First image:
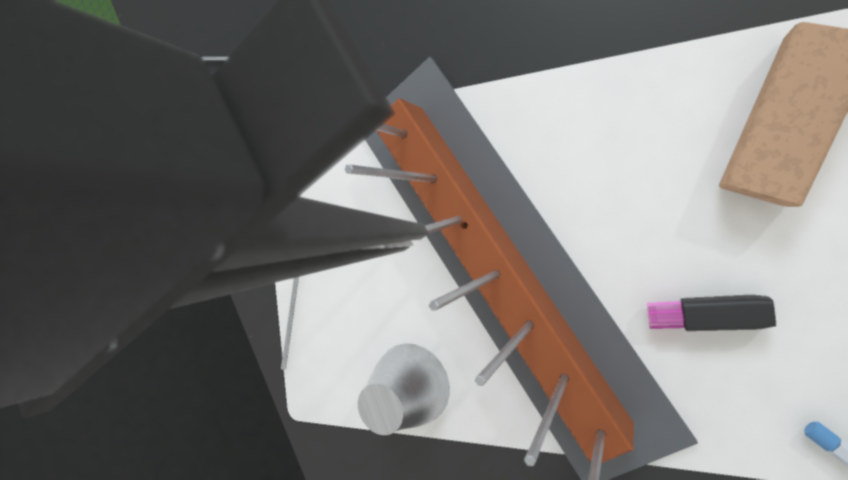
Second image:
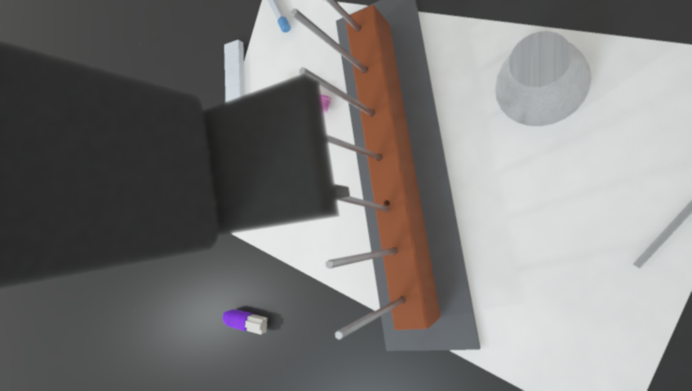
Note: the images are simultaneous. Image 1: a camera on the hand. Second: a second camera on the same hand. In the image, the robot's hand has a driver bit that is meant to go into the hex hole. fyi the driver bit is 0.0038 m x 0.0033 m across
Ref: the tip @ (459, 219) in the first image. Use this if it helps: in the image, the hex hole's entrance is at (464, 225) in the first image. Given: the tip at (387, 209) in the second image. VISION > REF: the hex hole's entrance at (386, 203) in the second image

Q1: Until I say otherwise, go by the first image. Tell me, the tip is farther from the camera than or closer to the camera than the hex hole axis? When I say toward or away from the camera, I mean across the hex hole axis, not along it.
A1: Farther
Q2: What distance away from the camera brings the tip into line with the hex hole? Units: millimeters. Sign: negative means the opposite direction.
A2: -2.1
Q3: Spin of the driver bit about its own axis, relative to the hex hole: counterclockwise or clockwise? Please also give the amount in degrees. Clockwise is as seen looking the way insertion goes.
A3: Hard to tell from this view: probably between 25° clockwise and 8° counterclockwise. I'd look again from closer, or from another side.
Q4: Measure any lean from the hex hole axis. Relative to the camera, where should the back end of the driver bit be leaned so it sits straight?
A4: Away from the camera
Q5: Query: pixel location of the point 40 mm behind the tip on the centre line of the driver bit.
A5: (431, 228)
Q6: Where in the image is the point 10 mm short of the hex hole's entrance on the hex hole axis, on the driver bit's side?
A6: (457, 226)
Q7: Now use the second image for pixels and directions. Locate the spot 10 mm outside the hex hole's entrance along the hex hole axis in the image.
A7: (380, 202)
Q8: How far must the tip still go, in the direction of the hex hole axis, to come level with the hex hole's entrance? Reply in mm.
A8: 0.3 mm
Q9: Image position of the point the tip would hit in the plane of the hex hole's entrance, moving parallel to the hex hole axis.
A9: (388, 209)
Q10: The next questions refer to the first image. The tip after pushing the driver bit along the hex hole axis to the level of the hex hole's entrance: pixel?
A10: (459, 219)
